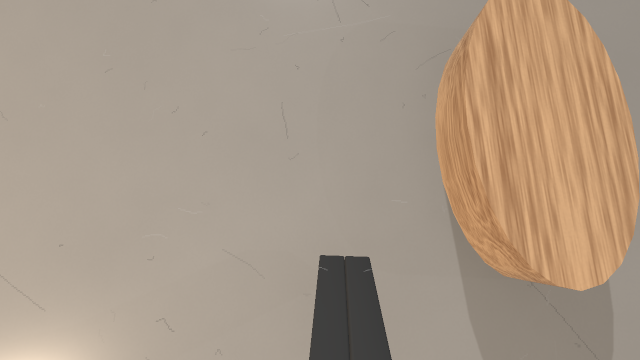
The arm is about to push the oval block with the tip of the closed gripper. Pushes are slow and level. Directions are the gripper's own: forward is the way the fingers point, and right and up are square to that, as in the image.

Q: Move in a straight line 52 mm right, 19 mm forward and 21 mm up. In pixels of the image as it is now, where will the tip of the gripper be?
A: (502, 187)

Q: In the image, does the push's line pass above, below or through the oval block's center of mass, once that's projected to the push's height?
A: Below it

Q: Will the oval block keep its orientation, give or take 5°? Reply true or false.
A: false

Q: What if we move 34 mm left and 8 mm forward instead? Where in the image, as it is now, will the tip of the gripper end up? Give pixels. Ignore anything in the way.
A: (241, 249)
